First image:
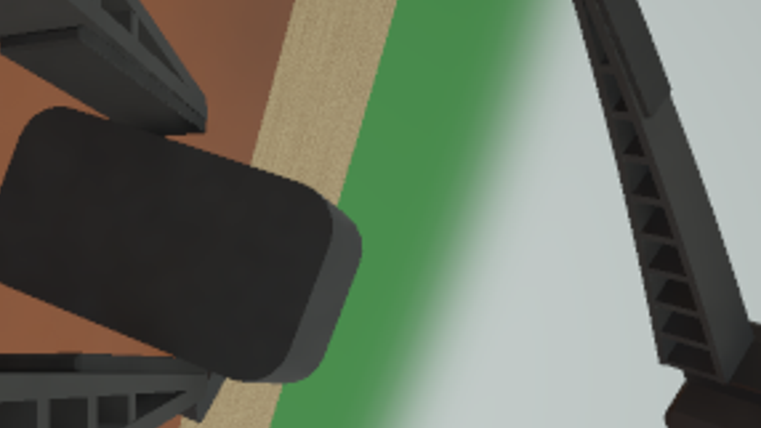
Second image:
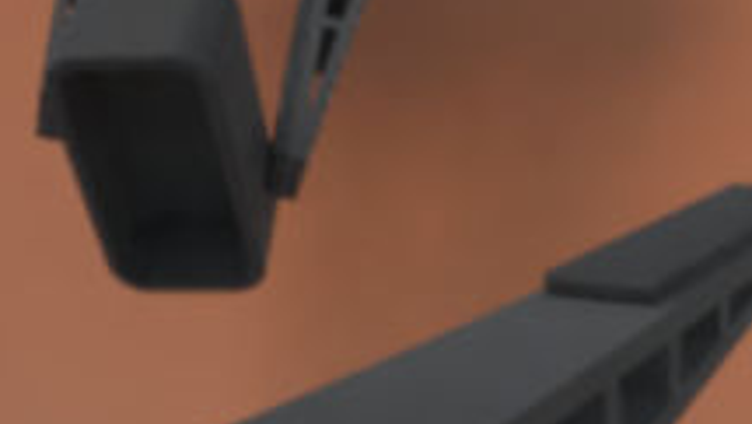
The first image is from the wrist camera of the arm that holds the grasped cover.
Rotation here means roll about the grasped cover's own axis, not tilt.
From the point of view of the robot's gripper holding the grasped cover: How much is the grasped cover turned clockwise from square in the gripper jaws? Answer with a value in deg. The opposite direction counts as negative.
+21

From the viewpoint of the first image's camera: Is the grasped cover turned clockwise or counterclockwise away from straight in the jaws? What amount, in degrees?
21° clockwise
